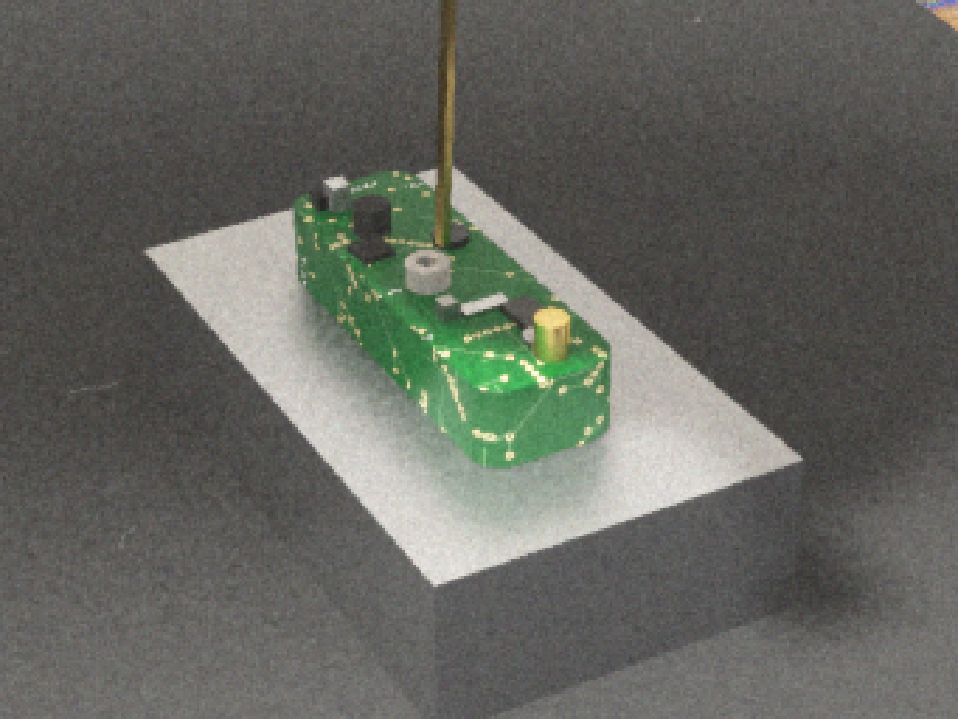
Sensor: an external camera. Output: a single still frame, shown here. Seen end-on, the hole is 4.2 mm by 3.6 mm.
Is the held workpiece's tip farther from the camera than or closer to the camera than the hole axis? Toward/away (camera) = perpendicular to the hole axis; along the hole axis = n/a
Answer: Farther
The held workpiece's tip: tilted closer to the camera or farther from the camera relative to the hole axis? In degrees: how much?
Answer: 11.9 degrees farther
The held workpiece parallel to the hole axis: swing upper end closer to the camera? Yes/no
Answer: No
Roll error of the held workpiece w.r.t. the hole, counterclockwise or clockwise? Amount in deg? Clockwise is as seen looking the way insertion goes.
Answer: Hard to tell from this view: probably between 23.0 degrees clockwise and 50.0 degrees counterclockwise. I'd look again from closer, or from another side.
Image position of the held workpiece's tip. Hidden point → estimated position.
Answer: (442, 241)
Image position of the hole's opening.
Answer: (427, 260)
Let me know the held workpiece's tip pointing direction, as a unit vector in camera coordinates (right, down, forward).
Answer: [0.06, 0.72, 0.69]
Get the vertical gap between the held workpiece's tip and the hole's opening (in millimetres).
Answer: 3.0
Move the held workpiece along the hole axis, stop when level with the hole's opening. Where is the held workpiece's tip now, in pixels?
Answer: (442, 255)
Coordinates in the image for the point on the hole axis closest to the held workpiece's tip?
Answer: (427, 246)
